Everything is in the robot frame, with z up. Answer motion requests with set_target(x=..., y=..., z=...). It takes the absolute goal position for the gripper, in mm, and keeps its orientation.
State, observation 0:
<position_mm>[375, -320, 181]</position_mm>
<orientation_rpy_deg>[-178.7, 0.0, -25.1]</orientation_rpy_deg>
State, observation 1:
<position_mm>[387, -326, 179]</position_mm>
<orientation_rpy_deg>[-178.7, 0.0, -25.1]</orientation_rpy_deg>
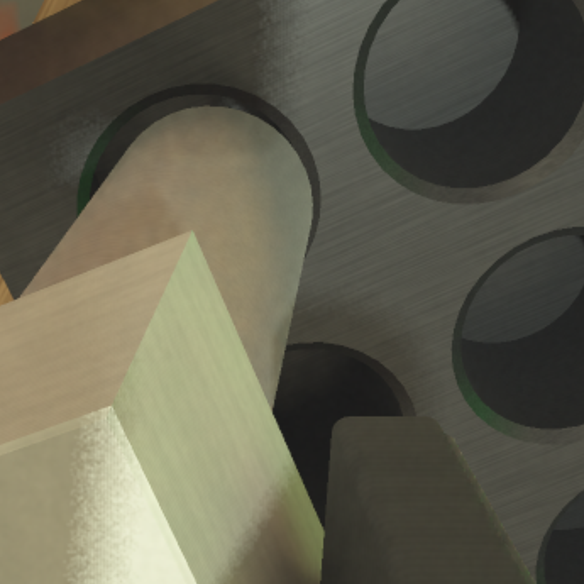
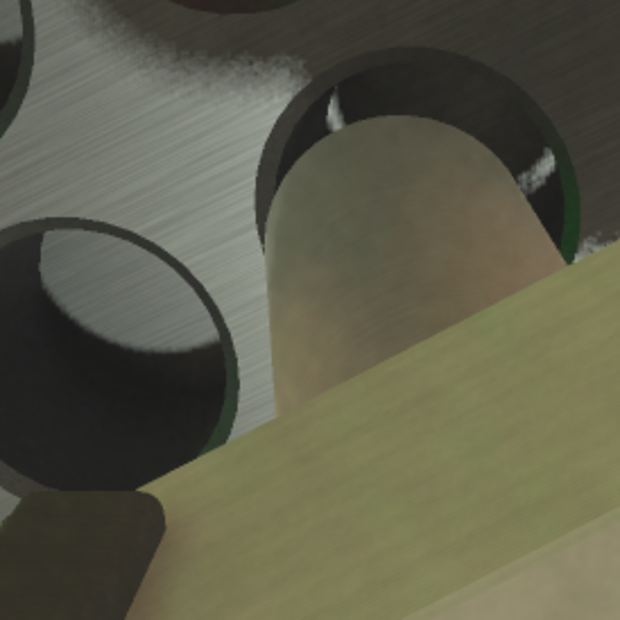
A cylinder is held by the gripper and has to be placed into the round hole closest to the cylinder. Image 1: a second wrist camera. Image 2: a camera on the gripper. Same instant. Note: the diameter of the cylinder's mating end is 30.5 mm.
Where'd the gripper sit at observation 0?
[375, -320, 181]

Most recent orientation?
[-178.7, 0.0, -25.1]
